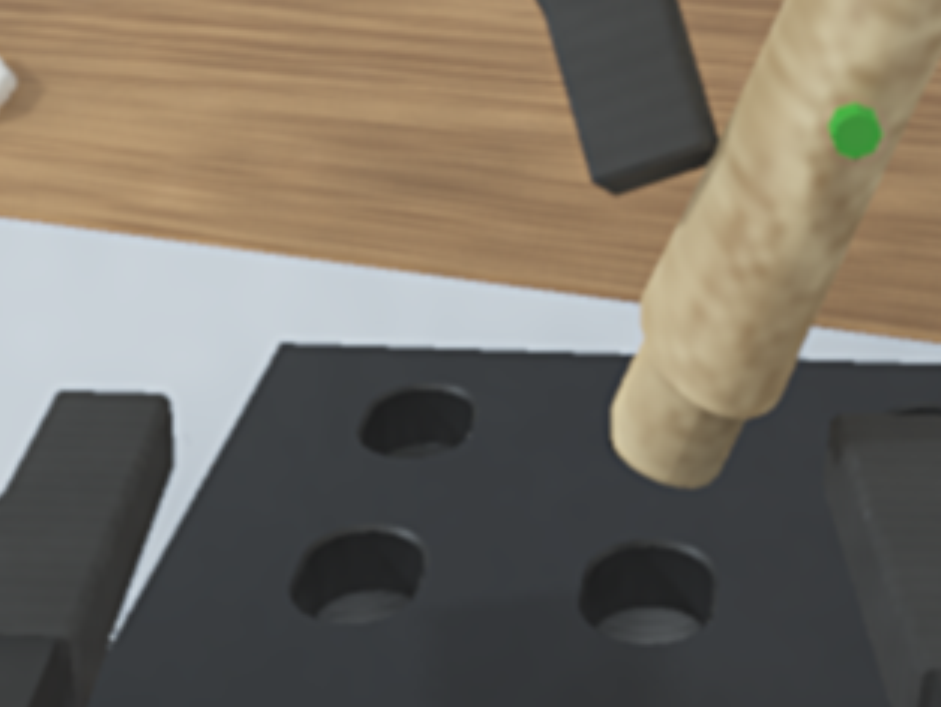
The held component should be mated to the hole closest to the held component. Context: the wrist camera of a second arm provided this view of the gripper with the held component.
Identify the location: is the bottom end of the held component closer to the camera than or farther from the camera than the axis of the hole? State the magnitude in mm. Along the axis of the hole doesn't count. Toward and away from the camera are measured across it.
Closer, 1 mm
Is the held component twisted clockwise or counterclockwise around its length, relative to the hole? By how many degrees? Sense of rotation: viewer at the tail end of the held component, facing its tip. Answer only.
Counterclockwise, 5°
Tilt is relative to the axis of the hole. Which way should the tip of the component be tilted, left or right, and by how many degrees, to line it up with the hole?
Right, 22 degrees
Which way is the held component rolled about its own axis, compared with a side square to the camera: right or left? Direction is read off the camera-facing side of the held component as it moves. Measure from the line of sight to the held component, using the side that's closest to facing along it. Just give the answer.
Right
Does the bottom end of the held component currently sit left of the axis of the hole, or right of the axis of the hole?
Right
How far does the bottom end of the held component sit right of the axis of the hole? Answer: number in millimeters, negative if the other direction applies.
1
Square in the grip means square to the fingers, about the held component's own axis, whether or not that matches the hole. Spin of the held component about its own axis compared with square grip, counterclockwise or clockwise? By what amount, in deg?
Counterclockwise, 2°
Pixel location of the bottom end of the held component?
x=663, y=442
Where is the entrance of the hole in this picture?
x=649, y=589
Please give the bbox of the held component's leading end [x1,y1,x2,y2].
[612, 400, 713, 487]
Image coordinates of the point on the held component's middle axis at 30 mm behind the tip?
x=809, y=135
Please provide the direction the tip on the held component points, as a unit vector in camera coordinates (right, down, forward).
[-0.31, 0.82, 0.49]
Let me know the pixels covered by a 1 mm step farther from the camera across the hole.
6.5
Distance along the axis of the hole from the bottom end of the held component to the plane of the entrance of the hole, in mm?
16 mm
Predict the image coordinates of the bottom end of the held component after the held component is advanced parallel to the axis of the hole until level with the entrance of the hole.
x=663, y=597
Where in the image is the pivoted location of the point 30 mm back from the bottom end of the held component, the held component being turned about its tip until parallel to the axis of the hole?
x=662, y=109
